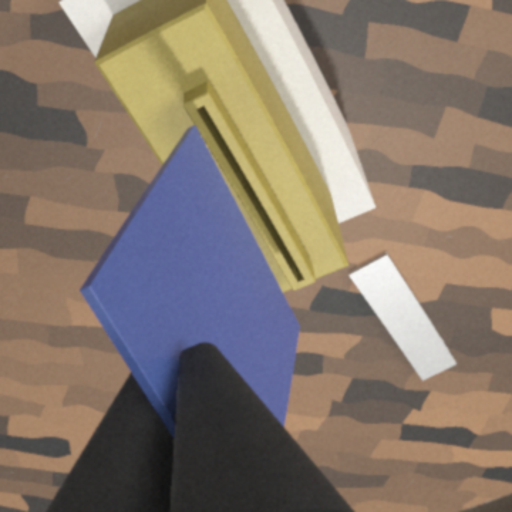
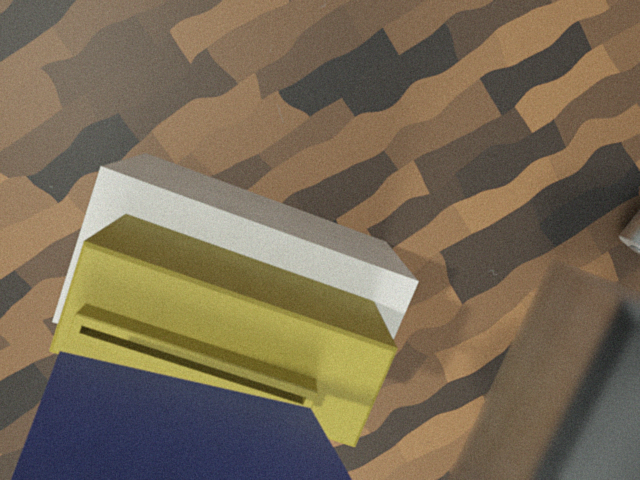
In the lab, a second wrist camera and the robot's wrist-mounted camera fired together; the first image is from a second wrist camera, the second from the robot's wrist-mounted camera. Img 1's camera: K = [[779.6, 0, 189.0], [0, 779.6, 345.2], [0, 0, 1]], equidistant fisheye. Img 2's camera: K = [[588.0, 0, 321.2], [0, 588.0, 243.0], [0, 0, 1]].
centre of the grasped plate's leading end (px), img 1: (247, 231)
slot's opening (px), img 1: (254, 199)
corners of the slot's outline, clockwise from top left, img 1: (196, 110), (204, 106), (304, 278), (297, 281)
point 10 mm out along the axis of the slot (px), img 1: (256, 218)
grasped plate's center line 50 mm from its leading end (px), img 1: (215, 330)
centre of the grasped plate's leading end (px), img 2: (192, 384)
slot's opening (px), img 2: (195, 366)
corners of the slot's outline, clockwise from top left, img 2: (82, 325), (305, 397), (302, 404), (80, 333)
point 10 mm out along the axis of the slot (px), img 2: (190, 382)
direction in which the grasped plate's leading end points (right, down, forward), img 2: [-0.28, -0.19, 0.94]
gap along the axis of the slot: 15.8 mm
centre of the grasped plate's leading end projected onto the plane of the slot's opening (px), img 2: (201, 358)
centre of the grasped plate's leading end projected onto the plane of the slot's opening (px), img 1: (245, 201)
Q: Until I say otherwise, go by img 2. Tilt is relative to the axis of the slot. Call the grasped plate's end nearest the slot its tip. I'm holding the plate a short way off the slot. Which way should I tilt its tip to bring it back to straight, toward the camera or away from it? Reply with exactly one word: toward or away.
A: toward
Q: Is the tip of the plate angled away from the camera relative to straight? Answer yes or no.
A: yes
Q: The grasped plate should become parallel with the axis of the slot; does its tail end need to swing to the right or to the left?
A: left
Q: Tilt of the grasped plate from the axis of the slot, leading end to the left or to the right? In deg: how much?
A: left, 11°
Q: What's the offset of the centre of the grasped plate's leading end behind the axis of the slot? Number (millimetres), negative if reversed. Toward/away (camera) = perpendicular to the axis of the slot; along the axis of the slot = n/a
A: -2.5
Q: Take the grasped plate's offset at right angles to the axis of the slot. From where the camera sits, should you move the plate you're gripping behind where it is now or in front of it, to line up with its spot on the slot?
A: Behind
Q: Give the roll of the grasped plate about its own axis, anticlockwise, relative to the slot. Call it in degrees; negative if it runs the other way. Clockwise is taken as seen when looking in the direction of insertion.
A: 0
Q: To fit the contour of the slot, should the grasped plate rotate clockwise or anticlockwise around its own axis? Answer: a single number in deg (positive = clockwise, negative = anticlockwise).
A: 0
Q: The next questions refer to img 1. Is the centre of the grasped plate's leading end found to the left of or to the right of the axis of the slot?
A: left
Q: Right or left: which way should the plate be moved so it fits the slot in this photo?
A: right
